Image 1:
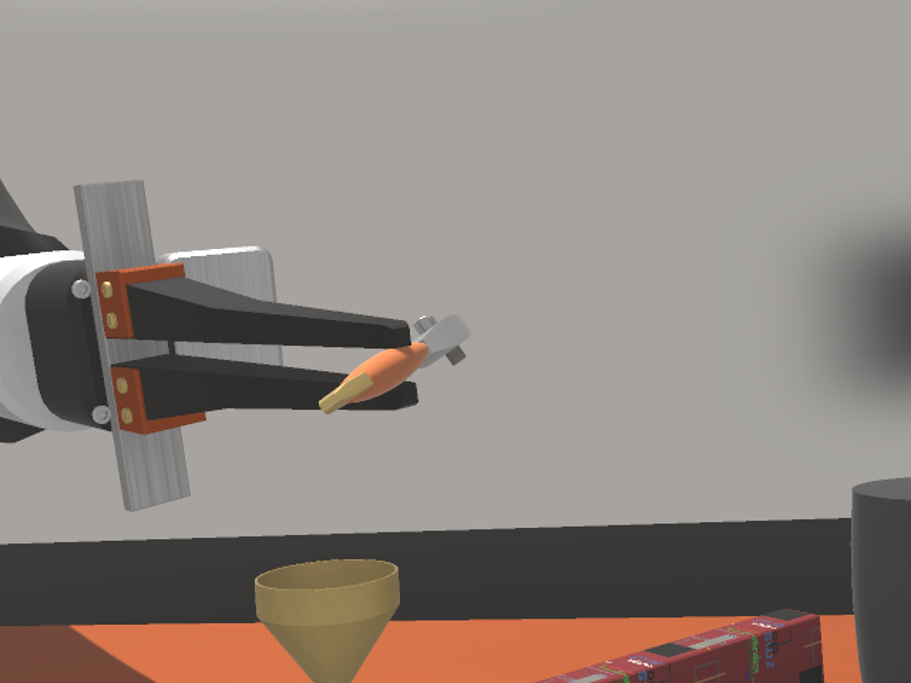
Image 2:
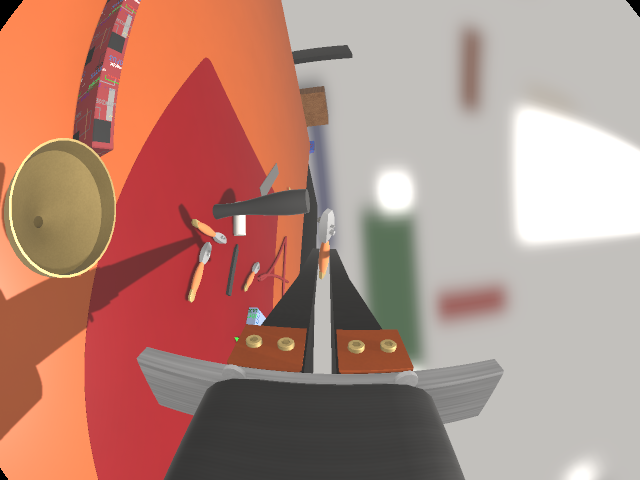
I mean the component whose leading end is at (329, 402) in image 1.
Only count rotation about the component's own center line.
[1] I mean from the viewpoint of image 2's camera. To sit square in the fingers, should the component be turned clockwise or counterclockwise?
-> counterclockwise

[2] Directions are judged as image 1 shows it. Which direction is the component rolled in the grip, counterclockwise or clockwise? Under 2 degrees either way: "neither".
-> counterclockwise

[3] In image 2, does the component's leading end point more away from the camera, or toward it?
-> away

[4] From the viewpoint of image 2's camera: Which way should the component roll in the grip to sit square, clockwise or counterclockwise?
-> counterclockwise
